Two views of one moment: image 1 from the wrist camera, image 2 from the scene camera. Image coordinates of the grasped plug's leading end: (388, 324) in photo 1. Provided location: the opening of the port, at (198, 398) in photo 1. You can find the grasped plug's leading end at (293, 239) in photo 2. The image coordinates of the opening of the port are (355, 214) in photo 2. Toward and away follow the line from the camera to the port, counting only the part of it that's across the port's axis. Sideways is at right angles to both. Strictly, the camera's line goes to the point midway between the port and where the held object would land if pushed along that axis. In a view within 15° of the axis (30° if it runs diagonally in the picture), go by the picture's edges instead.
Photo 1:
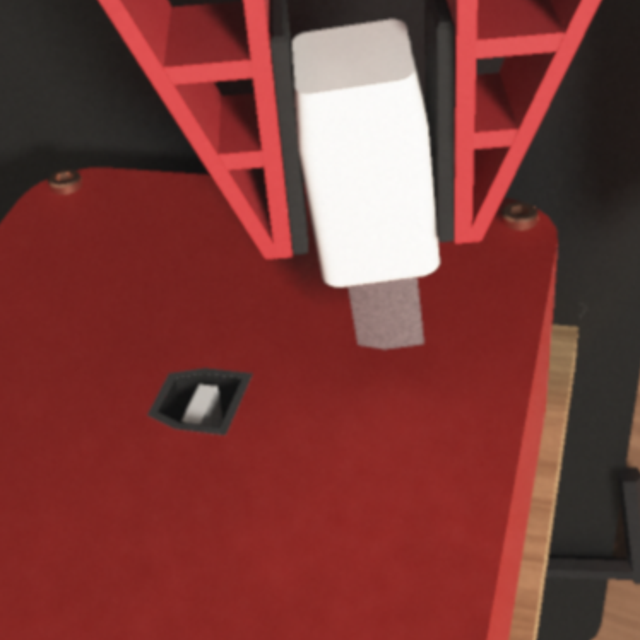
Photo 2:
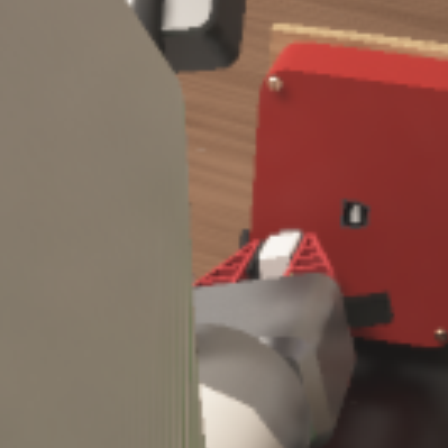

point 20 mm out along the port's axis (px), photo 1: (172, 257)
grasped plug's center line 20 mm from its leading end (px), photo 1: (369, 188)
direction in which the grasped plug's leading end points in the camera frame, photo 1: [0.14, 0.65, 0.74]
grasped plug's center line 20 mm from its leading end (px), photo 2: (284, 257)
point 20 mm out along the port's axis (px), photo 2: (345, 239)
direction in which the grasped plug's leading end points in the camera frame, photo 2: [0.09, -0.12, 0.99]
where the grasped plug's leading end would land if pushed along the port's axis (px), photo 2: (296, 232)
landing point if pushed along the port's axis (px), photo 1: (389, 362)
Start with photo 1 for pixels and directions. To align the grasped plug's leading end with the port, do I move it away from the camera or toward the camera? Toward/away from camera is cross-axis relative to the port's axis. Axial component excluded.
toward
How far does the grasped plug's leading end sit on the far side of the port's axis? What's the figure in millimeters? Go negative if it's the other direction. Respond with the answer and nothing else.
3
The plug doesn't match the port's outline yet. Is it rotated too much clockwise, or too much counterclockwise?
It's rotated too much counterclockwise.
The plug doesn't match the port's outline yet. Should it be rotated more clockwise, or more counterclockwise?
It should be rotated more clockwise.
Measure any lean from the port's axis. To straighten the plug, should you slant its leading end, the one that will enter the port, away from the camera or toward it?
toward
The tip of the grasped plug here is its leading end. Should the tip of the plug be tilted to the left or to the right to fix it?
The tip should be tilted to the left.
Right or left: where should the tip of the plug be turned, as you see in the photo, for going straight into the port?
left
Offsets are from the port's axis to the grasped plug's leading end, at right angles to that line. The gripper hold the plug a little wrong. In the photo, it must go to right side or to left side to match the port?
Left side
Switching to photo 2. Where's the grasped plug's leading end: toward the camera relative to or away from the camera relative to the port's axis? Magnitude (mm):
away, 15 mm
